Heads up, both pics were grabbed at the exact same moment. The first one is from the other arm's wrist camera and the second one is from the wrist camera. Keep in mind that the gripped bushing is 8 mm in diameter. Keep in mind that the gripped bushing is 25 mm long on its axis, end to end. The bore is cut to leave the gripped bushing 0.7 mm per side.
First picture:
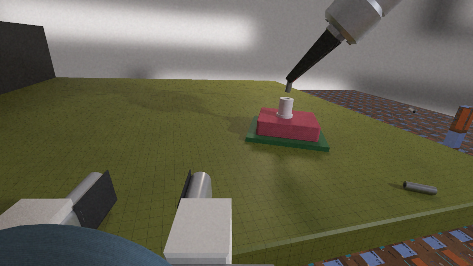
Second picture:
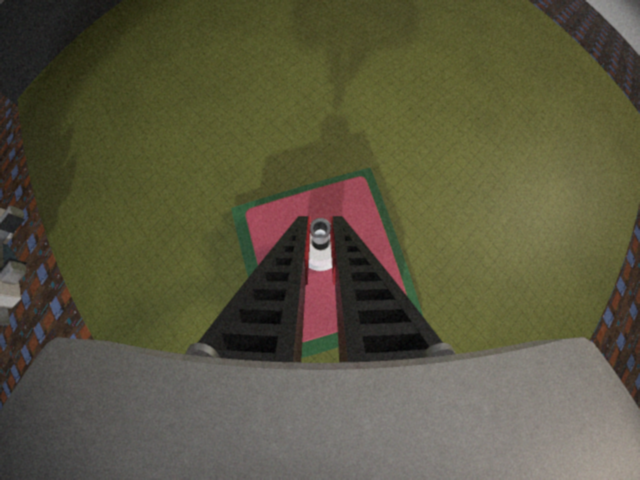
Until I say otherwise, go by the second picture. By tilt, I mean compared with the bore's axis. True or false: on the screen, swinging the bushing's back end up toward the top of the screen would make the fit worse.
False

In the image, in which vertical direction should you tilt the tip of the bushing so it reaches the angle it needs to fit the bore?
Down
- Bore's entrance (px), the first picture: (286, 98)
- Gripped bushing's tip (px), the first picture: (287, 92)
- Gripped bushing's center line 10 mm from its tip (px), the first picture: (289, 85)
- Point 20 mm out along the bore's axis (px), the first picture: (288, 84)
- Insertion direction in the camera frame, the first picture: [-0.06, 0.93, 0.37]
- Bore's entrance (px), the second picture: (320, 240)
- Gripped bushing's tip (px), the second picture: (320, 235)
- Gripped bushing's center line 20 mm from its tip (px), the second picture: (320, 229)
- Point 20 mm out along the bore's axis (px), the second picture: (320, 231)
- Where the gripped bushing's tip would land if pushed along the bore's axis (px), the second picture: (320, 239)
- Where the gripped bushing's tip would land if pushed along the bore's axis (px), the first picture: (286, 98)

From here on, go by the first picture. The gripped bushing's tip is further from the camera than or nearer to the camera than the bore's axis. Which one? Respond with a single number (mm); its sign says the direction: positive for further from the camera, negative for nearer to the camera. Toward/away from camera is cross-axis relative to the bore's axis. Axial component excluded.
0.1
